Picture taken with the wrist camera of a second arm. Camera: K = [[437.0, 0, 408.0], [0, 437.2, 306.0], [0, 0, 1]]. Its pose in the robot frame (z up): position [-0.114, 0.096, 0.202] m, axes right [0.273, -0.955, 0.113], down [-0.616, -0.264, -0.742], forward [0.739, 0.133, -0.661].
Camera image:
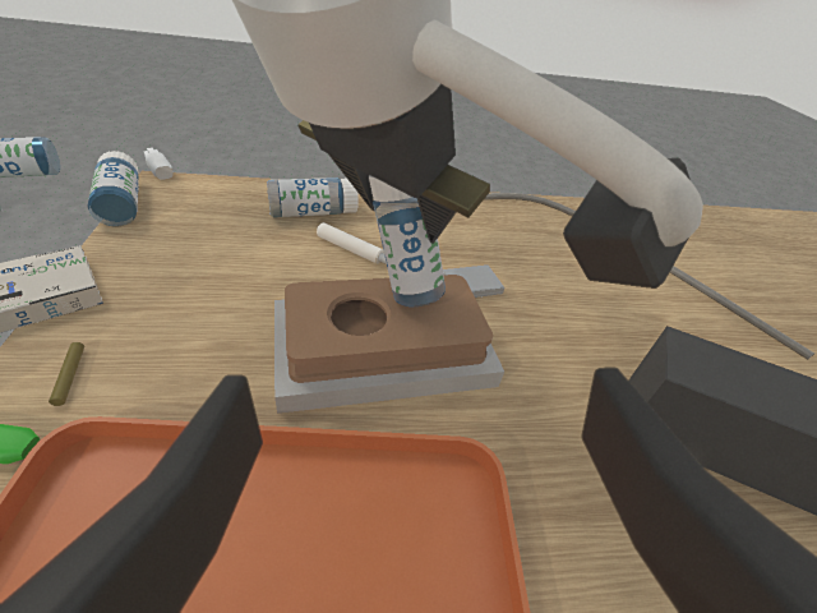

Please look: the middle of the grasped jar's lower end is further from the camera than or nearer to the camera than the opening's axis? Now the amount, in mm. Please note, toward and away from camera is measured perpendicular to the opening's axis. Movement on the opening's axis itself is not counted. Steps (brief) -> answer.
Leading end at (420, 296), opening at (359, 312)
Gap along the axis ≈ 5.2 mm
Pushed straight in, it lands at (419, 302)
Its miss has a component of 16.9 px further from the camera
Scale that way ≈ 1.16 px/mm
Offset = 16.9 / 1.16 = 14.6 mm
So: further, 14.6 mm
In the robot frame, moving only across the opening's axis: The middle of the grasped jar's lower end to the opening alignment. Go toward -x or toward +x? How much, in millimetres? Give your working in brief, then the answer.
Move to the right ≈ -33.6 mm, along [0.23, -0.97, 0.00]
Move further from the camera ≈ -14.6 mm, along [0.97, 0.23, 0.00]
x: -33.6 × 0.23 + -14.6 × 0.97 = -21.9 mm
So: -x, 21.9 mm
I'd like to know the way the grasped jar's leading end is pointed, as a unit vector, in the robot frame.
[-0.16, -0.35, -0.92]
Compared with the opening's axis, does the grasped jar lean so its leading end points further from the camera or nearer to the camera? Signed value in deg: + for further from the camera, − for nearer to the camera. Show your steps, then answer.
If it were straight, the grasped jar would be seen about 50° from end-on
It's seen about 65° from end-on
Its rear end leans 65 - 50 = 15° further from the camera, so its leading end points nearer to the camera
So: -15
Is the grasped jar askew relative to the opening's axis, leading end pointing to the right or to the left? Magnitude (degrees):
right, 17 deg
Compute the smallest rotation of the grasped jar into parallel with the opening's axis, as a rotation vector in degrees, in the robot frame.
[20, -9, 0]
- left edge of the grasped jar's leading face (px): (398, 299)
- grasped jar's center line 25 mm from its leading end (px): (412, 256)
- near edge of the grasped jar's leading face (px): (418, 306)
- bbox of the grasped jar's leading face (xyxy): [398, 286, 442, 307]
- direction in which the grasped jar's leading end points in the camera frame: [0.18, 0.88, 0.45]
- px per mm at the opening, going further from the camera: 1.2
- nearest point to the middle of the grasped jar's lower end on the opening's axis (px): (359, 306)
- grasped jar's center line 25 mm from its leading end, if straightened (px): (426, 261)
